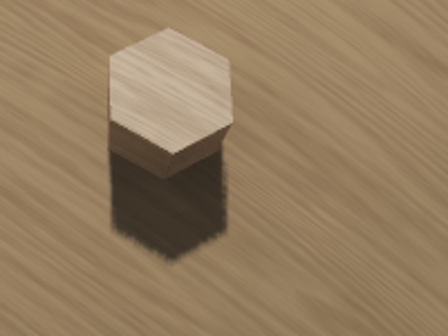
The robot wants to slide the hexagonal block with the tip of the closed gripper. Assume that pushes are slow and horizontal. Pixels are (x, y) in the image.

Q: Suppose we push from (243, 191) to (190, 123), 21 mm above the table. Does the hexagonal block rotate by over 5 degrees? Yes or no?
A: No
